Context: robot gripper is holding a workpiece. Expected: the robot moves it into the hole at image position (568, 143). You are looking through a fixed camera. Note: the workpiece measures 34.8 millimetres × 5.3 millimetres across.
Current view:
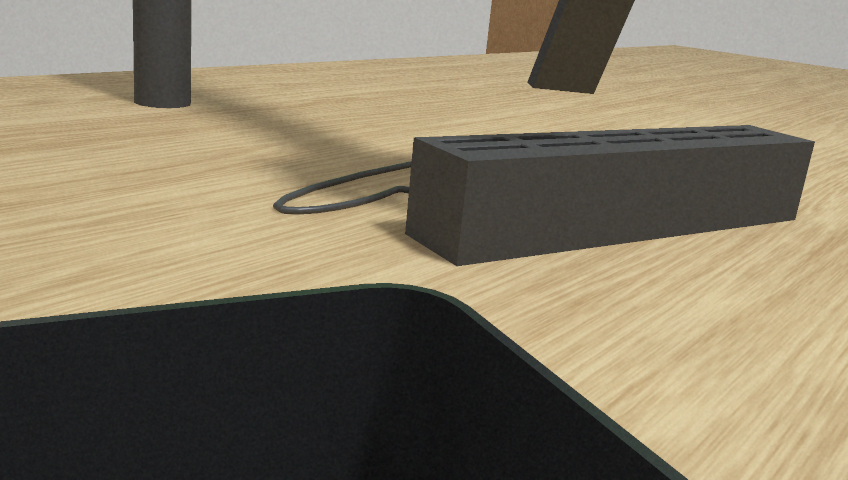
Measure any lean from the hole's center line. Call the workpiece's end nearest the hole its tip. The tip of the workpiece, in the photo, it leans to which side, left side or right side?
left
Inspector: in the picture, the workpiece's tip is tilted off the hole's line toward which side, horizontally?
Left
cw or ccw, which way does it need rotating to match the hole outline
ccw
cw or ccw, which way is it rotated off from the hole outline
cw
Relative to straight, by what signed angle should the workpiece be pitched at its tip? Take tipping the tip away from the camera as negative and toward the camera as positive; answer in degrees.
+11.2°
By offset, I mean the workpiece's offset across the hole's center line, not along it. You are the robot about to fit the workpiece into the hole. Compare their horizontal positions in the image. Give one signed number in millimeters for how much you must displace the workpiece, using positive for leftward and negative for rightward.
-7 mm
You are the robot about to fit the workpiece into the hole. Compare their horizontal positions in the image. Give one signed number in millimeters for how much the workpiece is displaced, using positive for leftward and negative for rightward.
+7 mm
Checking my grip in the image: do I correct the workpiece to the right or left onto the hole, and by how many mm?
Right, 7 mm
